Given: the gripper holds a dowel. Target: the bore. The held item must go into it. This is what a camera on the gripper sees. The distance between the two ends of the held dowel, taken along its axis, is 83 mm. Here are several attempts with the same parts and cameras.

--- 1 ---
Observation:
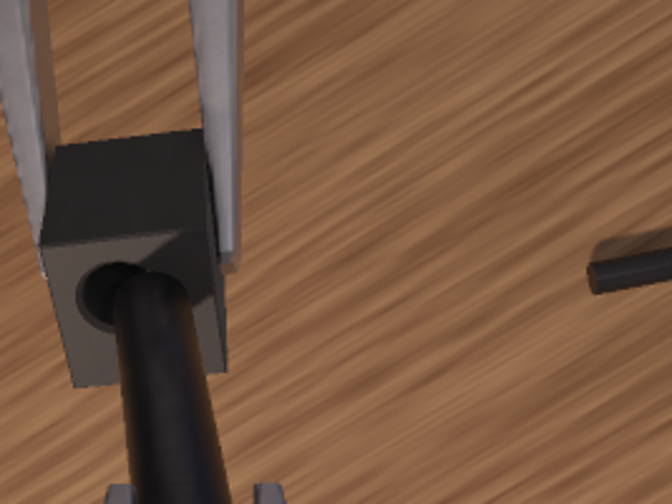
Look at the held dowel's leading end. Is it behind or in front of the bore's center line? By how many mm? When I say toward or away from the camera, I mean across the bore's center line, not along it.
in front, 1.3 mm
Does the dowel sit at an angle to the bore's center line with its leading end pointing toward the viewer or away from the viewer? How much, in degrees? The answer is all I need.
away, 8°
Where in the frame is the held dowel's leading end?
(151, 306)
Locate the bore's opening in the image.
(120, 298)
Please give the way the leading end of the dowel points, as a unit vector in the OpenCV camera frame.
[-0.10, -0.52, 0.85]

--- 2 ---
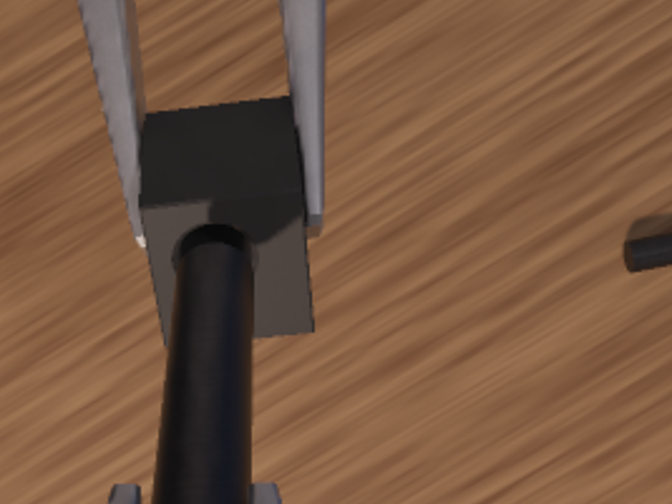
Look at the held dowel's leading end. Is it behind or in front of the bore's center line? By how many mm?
in front, 4.7 mm
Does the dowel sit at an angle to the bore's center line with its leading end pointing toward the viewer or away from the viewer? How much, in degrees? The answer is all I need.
away, 3°
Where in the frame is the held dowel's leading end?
(215, 277)
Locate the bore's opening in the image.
(215, 259)
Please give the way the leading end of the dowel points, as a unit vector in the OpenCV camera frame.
[0.04, -0.60, 0.80]

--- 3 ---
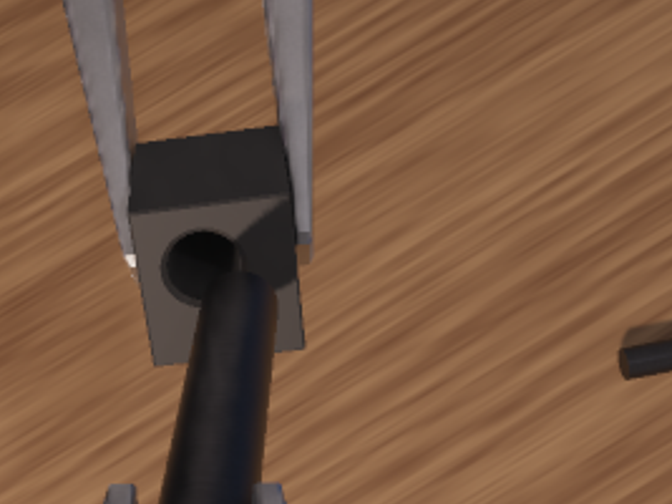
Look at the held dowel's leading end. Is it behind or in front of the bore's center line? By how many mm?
behind, 1.5 mm
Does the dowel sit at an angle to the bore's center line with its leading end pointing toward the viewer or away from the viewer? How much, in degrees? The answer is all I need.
0°
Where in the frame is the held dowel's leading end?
(239, 305)
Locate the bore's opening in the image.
(204, 268)
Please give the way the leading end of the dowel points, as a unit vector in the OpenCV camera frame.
[0.10, -0.53, 0.85]

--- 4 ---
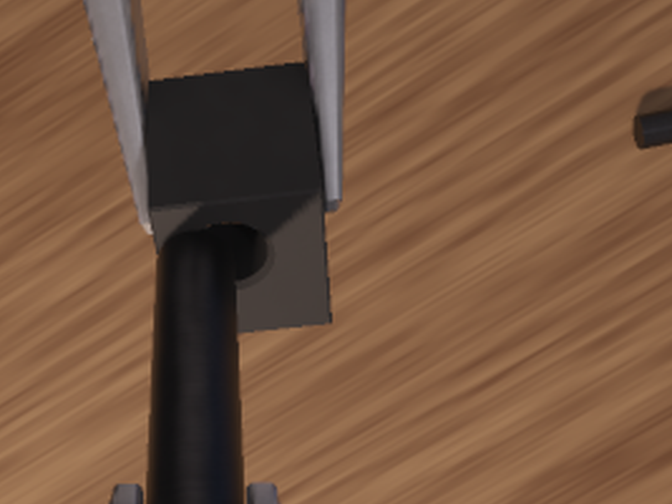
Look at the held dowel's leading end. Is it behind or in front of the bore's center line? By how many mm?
in front, 0.6 mm
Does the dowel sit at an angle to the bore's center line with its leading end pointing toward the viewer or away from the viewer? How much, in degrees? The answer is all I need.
away, 10°
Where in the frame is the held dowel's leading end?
(195, 264)
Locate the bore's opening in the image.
(228, 257)
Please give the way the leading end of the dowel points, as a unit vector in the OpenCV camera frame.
[0.00, -0.63, 0.77]

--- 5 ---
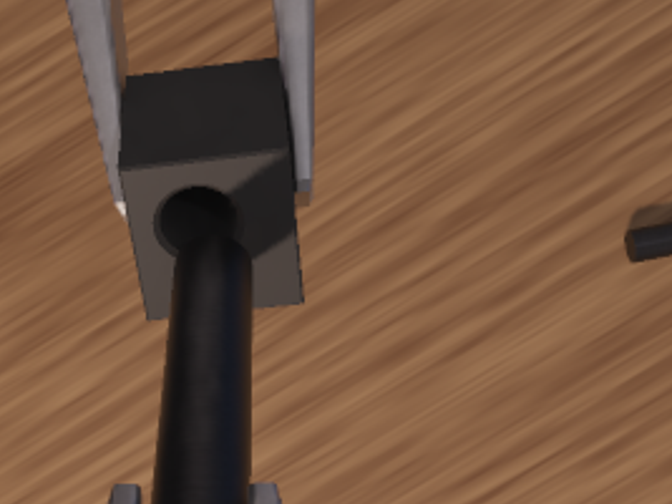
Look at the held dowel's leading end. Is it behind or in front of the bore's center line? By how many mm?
behind, 3.7 mm
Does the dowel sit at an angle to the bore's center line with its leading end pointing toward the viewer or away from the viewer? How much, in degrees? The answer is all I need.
away, 1°
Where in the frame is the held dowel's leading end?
(213, 268)
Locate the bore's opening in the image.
(198, 224)
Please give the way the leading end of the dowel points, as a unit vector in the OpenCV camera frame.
[0.04, -0.62, 0.78]

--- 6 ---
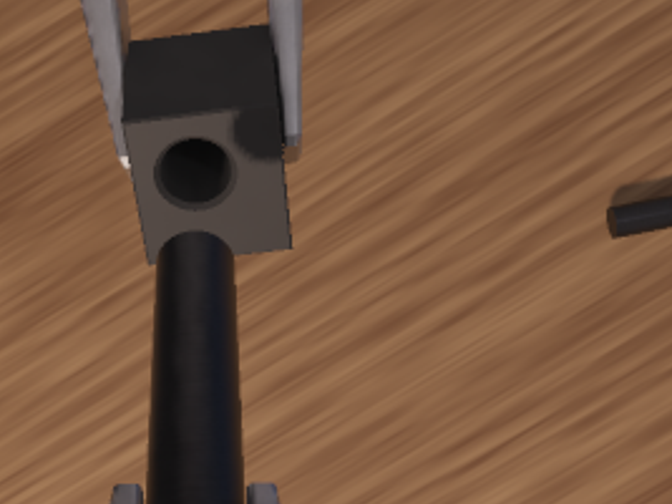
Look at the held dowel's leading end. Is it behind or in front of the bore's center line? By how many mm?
0.0 mm
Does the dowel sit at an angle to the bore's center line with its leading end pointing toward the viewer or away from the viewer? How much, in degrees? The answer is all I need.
0°
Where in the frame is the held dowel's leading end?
(195, 264)
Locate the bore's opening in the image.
(195, 174)
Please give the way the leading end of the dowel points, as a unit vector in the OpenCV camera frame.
[0.00, -0.63, 0.77]

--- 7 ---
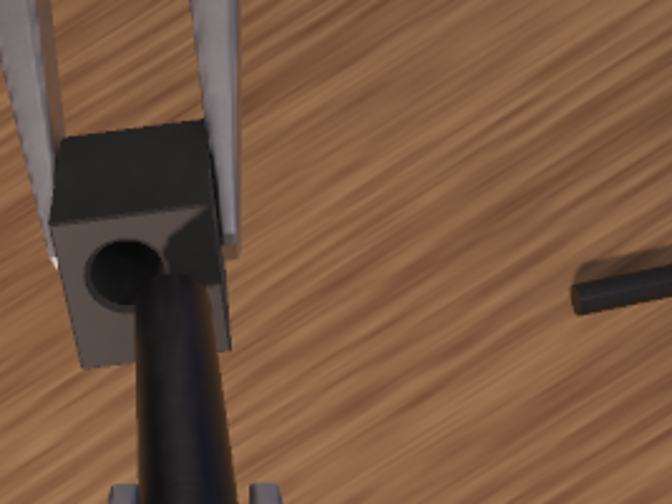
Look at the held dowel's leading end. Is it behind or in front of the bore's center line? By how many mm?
in front, 0.8 mm
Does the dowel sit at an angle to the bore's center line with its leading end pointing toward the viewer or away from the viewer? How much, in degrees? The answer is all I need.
away, 5°
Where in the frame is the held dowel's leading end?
(172, 308)
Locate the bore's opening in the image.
(127, 276)
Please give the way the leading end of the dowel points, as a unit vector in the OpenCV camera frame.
[-0.05, -0.52, 0.85]
